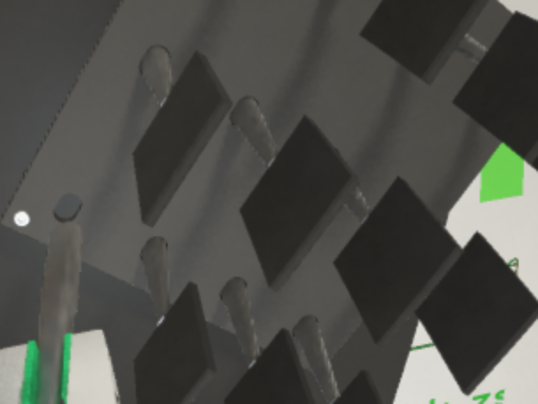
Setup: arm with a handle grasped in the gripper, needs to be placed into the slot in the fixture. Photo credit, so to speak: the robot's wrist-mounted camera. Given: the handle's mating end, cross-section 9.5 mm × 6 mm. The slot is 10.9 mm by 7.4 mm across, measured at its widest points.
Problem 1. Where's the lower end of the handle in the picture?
[66, 228]
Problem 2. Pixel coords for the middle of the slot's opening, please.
[67, 208]
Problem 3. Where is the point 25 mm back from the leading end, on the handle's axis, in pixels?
[61, 275]
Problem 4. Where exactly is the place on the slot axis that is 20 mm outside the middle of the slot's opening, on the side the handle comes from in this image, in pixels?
[65, 237]
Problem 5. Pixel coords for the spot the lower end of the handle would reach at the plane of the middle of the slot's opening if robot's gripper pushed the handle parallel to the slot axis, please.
[68, 190]
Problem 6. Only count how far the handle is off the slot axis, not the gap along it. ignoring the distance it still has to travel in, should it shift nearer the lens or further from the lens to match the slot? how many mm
further from the lens, 6 mm
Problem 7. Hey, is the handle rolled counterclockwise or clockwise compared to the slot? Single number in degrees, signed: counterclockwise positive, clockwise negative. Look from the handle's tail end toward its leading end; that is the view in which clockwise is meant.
-36
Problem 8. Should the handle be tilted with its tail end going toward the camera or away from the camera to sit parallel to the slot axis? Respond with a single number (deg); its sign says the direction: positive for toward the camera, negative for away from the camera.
+2
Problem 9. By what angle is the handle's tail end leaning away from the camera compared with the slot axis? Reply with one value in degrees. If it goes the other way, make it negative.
+2
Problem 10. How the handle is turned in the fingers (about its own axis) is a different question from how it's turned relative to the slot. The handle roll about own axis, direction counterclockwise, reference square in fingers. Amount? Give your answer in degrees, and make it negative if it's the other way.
+12
